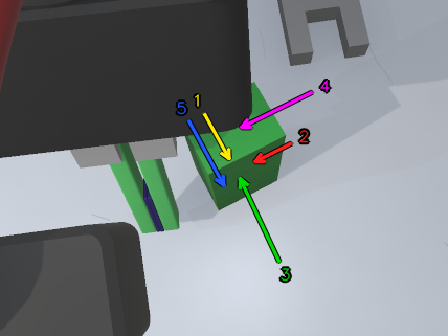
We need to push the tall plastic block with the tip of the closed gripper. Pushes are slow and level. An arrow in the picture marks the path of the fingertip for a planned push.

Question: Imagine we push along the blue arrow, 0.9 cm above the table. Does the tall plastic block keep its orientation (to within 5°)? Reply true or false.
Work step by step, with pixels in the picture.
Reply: The push goes from (189, 121) to (223, 185).
In the picture, it goes mostly down.
The center of mass is at (234, 153). Projected to the push's height, it's at (235, 169).
The push's line passes left of the center of mass.
Pushing down, left of the center of mass, turns it counterclockwise.
Answer: false
